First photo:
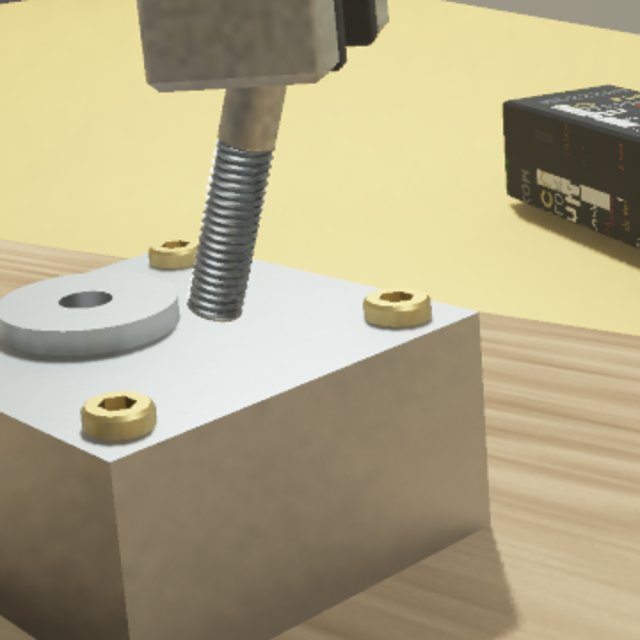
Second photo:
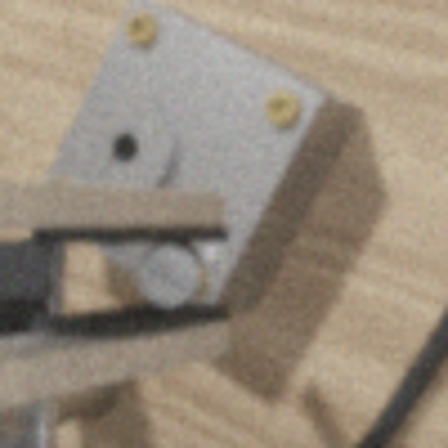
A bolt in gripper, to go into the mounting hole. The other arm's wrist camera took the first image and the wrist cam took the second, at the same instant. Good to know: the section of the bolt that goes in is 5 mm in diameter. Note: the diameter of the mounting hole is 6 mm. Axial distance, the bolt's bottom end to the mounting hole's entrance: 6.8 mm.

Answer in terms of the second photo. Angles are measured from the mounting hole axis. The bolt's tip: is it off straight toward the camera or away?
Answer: Away, by 16°.
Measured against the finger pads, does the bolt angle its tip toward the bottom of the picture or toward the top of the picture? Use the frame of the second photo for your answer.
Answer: up
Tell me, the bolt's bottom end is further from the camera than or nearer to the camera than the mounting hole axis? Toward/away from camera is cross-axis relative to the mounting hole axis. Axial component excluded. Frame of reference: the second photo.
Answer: nearer
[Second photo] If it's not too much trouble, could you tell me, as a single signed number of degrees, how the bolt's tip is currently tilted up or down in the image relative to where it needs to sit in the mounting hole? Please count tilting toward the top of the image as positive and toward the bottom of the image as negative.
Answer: +2°
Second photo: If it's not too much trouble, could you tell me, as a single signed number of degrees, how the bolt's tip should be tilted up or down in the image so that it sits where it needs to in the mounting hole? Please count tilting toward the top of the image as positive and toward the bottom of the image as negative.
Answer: -2°
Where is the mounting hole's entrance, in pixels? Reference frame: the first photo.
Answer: [85, 299]
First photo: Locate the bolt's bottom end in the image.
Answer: [213, 309]
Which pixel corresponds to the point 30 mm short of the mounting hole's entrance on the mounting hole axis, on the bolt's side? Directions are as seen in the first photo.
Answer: [54, 26]
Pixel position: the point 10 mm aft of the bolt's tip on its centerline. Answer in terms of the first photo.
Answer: [233, 205]
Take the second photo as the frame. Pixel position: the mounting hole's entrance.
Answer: [124, 147]
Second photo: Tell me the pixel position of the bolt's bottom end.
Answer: [209, 259]
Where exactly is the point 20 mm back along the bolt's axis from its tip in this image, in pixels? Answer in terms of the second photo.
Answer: [185, 269]
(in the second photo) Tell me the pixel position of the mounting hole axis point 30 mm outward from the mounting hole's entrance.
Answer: [29, 135]
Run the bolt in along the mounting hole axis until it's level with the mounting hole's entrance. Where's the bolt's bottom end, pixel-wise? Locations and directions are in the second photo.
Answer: [226, 257]
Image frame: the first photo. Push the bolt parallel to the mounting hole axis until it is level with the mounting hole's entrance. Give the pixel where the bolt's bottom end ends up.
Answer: [220, 382]
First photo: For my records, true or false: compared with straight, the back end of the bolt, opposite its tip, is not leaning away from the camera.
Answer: True
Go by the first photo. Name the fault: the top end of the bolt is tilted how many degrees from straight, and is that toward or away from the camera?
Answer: 8 degrees toward the camera
